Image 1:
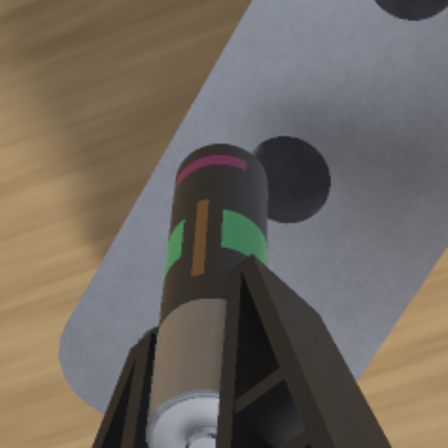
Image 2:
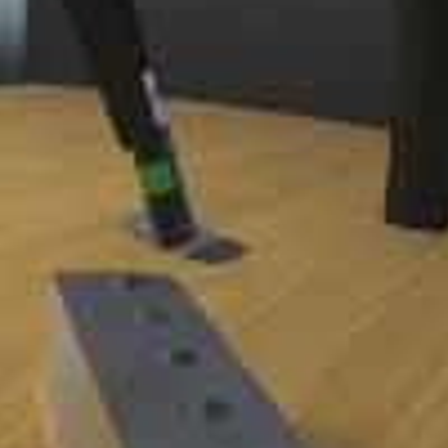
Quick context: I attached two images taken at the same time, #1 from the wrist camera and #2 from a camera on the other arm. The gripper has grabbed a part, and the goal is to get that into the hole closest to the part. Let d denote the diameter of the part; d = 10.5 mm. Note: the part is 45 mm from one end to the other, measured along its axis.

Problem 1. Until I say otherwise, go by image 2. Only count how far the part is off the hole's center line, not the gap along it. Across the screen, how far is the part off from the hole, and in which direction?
6 mm to the right

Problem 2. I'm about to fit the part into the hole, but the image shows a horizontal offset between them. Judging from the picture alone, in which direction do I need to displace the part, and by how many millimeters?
Left, 6 mm.

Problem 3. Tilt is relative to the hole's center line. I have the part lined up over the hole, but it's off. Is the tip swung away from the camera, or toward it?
Toward the camera.

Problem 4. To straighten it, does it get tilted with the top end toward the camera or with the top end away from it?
Top toward

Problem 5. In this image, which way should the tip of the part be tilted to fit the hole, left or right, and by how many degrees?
Left, 20 degrees

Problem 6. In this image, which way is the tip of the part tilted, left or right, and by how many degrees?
Right, 20 degrees

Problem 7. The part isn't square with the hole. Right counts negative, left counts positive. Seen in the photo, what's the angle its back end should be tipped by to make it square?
-20°
